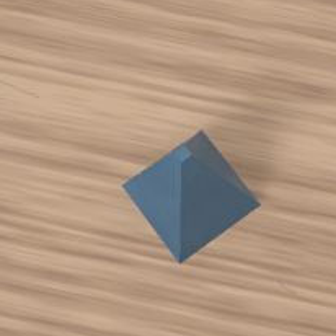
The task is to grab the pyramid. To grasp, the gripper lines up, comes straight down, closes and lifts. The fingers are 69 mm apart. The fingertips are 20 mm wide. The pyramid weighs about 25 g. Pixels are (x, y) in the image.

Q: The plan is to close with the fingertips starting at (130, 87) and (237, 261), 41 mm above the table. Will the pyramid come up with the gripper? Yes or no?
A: Yes
